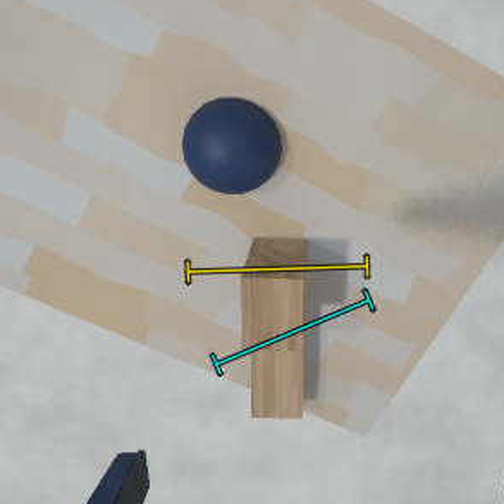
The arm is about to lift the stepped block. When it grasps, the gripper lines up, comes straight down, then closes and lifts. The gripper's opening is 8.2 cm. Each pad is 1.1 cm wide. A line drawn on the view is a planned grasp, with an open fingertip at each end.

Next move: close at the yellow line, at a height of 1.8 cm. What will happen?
It's held firmly, and lifts cleanly.
